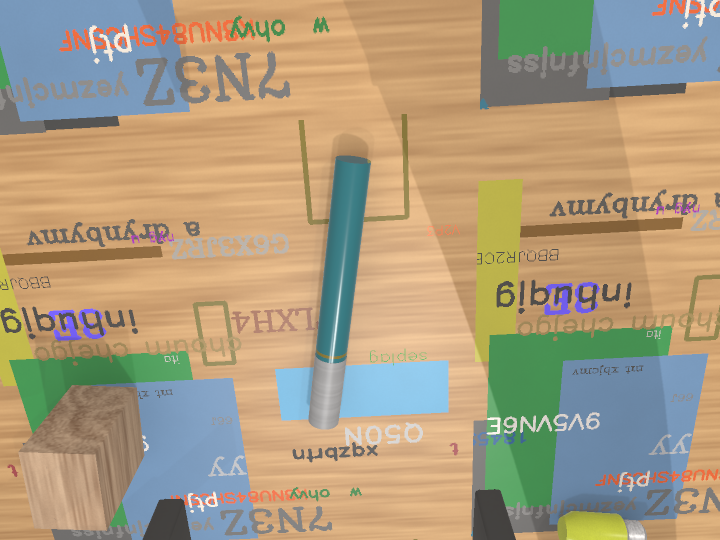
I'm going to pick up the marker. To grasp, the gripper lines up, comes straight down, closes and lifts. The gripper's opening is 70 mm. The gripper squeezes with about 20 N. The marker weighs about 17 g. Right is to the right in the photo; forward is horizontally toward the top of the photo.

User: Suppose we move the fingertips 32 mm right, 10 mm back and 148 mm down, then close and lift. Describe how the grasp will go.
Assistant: A finger hits the marker on the way in.

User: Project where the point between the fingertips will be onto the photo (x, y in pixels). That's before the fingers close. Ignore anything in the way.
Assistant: (409, 304)

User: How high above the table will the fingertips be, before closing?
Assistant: 8 mm
